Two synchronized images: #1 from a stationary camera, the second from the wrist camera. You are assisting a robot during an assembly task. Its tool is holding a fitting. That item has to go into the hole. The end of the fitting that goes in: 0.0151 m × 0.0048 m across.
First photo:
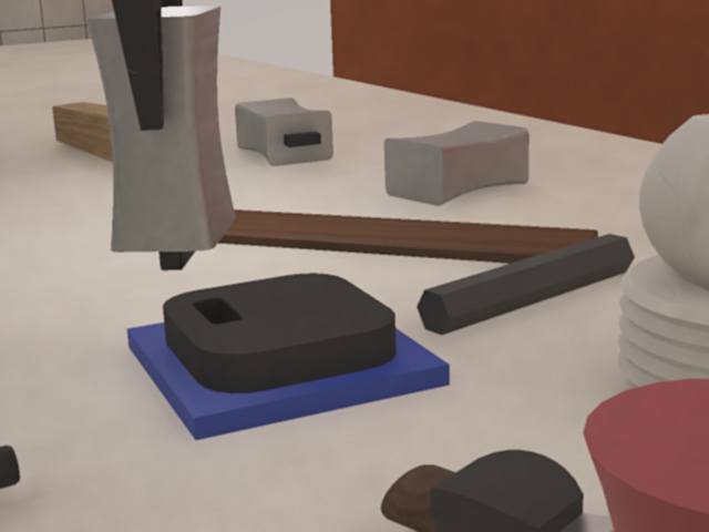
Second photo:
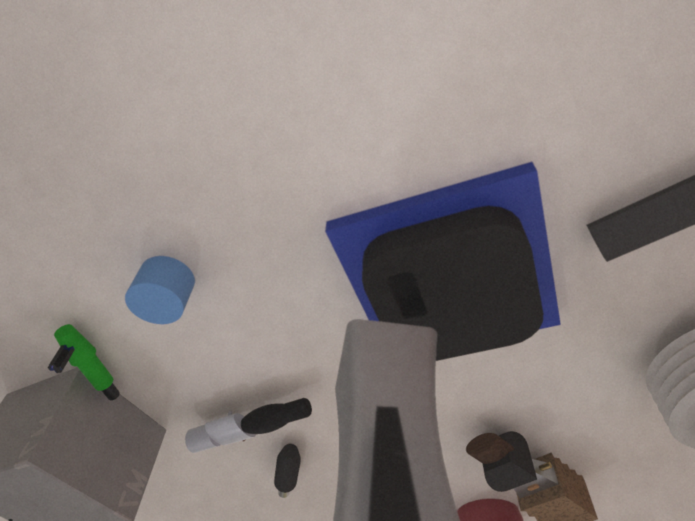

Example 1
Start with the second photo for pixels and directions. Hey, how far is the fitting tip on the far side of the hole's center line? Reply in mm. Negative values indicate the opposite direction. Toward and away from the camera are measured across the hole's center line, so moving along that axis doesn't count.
3.9

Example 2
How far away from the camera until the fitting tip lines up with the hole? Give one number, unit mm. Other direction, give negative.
-3.9

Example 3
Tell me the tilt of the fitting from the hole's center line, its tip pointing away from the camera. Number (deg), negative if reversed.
0

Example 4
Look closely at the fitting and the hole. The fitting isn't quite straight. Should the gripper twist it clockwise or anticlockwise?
anticlockwise

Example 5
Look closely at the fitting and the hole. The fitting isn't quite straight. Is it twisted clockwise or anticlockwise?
clockwise

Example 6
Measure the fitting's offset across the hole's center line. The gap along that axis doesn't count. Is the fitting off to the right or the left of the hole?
It's off to the left.

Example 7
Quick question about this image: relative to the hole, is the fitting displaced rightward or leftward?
It's displaced leftward.

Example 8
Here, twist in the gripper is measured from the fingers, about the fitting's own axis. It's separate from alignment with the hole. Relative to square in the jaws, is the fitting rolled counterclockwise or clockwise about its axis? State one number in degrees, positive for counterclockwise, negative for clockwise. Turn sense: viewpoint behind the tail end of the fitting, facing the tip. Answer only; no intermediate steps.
-7
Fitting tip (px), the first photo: (178, 260)
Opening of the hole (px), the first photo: (216, 310)
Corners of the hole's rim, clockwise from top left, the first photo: (191, 302), (220, 297), (243, 319), (213, 324)
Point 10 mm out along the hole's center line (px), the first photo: (213, 268)
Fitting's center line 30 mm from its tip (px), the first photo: (166, 124)
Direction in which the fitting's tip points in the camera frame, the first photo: [0.04, 0.96, 0.29]
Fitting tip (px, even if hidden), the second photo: (382, 344)
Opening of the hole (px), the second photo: (407, 297)
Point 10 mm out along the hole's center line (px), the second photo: (409, 323)
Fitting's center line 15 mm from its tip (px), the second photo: (383, 392)
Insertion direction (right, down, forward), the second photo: [0.03, -0.63, 0.78]
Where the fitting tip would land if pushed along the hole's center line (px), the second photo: (381, 308)
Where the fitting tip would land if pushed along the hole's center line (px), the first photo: (183, 319)
